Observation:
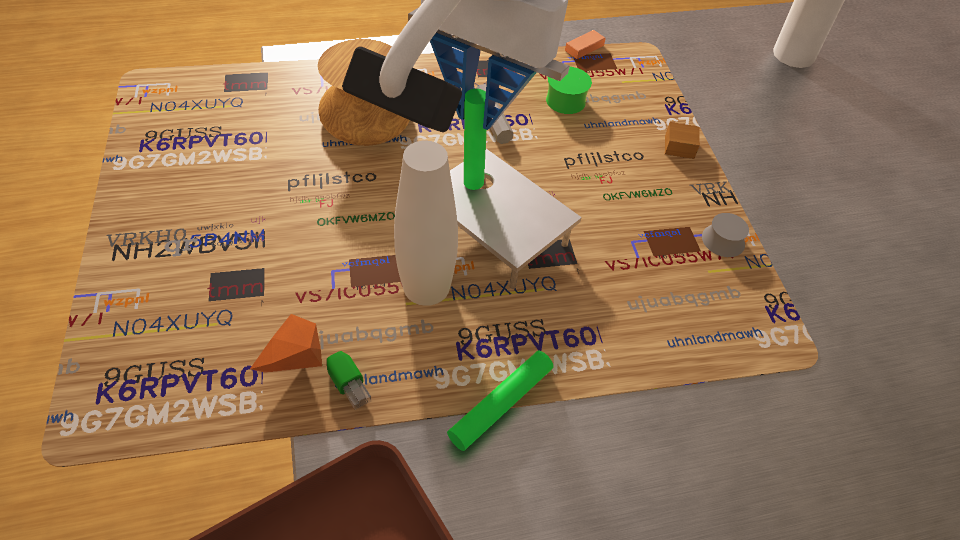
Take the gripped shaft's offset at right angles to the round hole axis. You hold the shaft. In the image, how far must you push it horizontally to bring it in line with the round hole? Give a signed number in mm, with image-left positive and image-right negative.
-6.9 mm
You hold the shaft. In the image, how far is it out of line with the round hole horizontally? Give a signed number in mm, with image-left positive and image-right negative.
+6.9 mm
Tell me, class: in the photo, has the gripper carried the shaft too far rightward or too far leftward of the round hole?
It has carried it too far leftward.
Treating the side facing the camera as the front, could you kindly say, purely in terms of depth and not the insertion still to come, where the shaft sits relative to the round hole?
In front of it
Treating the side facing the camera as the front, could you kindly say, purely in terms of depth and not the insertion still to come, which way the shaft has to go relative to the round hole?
Toward the back
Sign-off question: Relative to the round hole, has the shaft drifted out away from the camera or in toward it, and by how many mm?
In toward the camera, 3.9 mm
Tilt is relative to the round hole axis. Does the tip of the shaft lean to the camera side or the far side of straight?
It leans to the far side, by 2°.
